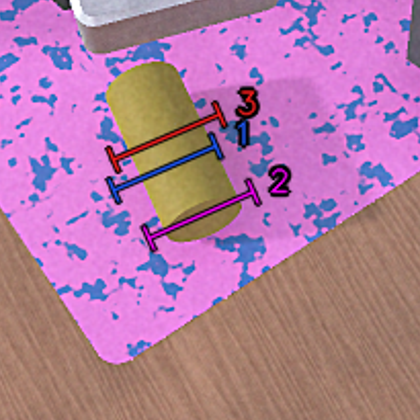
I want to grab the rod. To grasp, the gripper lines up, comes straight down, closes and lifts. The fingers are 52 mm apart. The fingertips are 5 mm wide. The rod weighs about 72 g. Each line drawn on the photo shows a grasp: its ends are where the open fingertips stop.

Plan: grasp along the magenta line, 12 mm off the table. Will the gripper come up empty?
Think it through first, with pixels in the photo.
Open fingertips: [149, 238] and [253, 192]
Way in: clear.
The fingers overlap it by 25 mm from their tips.
Width at the pads: 36 mm
Once gripped, the pads press on it head-on.
Weight: about 72 g
Center of mass: [172, 151], 32 mm horizontally from the middle of where it's gripped
The pads can hold that.
Answer: No
